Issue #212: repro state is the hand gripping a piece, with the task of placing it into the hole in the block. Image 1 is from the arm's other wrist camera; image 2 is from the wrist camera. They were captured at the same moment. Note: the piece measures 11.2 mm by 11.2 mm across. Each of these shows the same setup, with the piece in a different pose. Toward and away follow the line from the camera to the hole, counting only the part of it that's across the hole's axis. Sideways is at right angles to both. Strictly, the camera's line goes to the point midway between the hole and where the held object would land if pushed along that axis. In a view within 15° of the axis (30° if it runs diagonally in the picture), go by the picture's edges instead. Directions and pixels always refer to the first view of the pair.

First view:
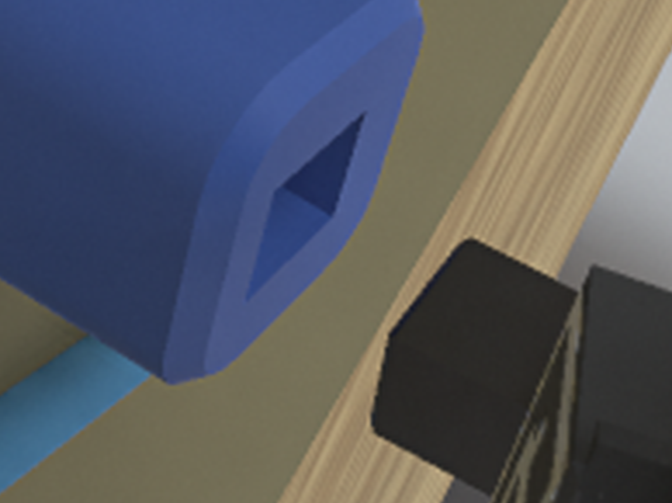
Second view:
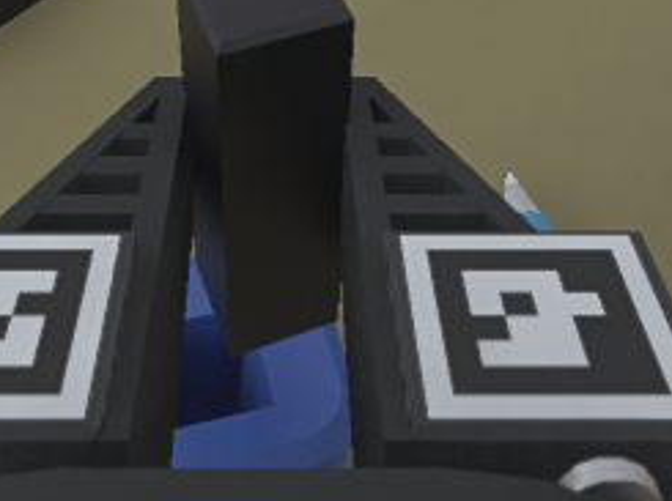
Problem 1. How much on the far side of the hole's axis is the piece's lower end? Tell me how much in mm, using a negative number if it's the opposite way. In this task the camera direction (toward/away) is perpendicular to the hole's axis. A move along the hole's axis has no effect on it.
+4

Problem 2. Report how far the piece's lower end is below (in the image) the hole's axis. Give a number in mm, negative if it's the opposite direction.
+4
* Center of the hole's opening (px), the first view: [306, 205]
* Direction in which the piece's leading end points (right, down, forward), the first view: [-0.89, -0.43, 0.15]
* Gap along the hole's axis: 11 mm

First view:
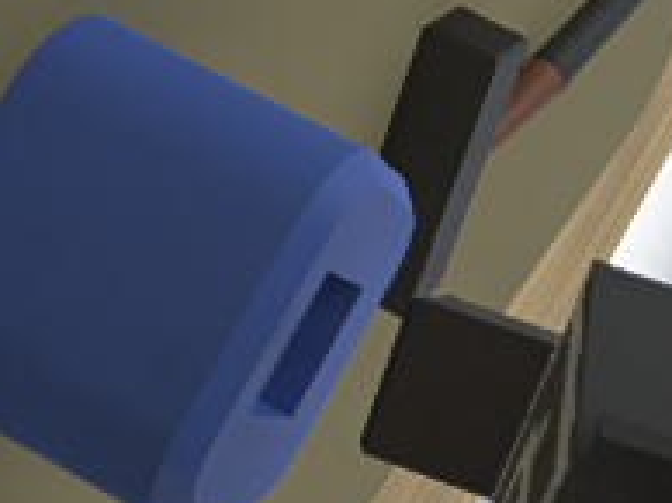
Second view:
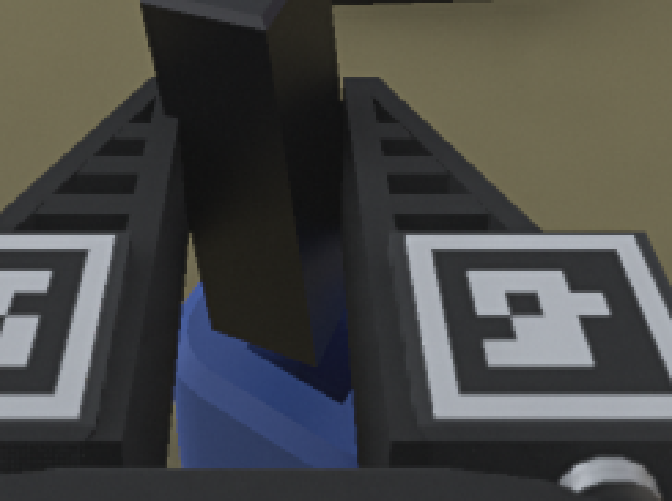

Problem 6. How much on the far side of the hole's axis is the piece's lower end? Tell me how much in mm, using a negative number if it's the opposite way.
-4

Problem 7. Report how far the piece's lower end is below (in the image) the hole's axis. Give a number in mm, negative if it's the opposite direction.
-2
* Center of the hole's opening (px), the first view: [309, 347]
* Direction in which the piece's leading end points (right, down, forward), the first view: [-0.95, -0.31, 0.10]
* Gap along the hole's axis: 8 mm

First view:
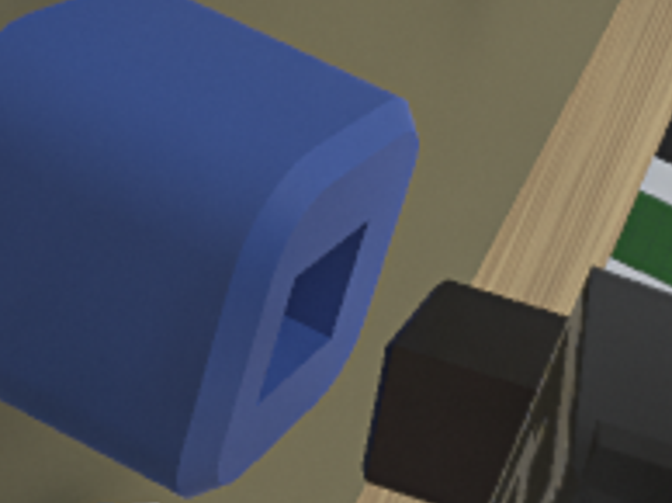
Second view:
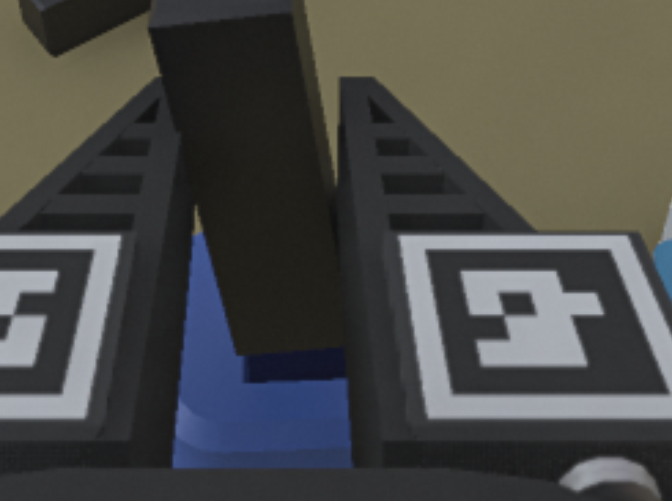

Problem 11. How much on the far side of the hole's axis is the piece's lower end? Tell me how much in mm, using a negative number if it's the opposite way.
-2

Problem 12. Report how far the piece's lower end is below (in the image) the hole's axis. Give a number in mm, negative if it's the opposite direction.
+1
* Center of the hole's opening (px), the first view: [314, 310]
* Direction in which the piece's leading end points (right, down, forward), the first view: [-0.96, -0.27, 0.12]
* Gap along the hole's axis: 9 mm

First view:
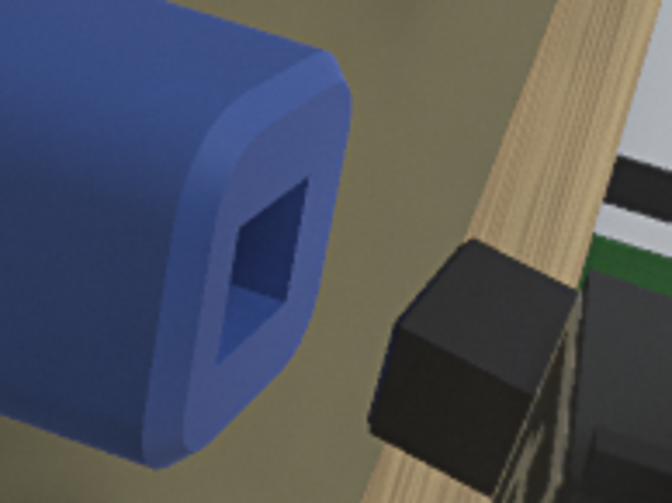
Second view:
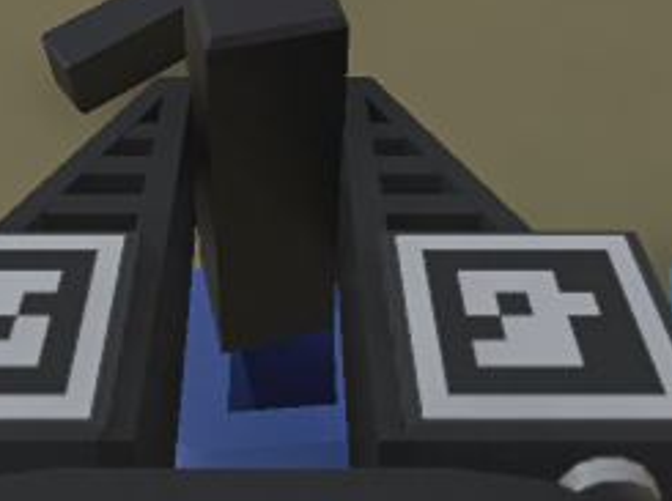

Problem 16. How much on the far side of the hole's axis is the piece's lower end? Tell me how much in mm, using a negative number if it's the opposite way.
-1

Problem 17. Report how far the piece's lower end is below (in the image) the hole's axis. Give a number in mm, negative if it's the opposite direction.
+1
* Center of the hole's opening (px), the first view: [264, 267]
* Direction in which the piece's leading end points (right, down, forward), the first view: [-0.89, -0.43, 0.15]
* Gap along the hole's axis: 13 mm
